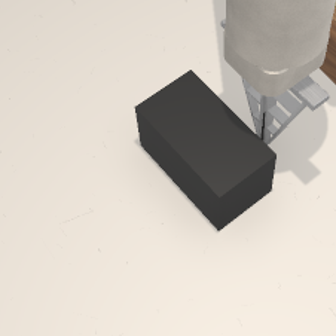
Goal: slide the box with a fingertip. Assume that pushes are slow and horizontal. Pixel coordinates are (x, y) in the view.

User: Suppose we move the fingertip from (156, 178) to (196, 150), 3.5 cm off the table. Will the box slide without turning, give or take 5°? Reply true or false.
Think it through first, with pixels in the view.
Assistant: In the view, it goes mostly right.
The center of mass is at (204, 149). Projected to the push's height, it's at (204, 144).
The push's line passes through the center of mass.
Pushing right, through the center of mass, slides it with almost no turn.
Answer: true
